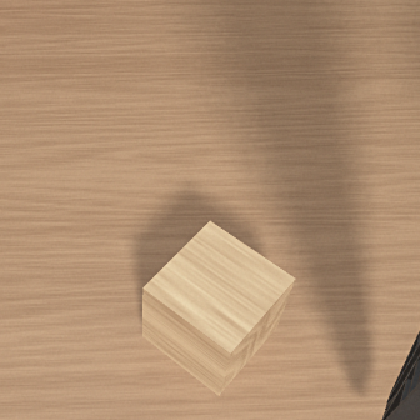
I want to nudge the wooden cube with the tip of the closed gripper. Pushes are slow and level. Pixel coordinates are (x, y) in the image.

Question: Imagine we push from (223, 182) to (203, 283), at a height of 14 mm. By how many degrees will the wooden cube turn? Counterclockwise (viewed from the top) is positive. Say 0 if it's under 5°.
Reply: 23
